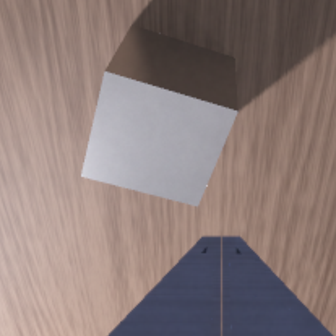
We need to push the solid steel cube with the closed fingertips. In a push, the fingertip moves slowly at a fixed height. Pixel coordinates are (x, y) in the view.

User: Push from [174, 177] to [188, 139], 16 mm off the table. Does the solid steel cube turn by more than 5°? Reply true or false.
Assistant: true

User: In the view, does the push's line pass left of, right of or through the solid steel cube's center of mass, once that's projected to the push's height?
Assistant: Right of it

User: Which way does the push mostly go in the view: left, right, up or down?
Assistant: up
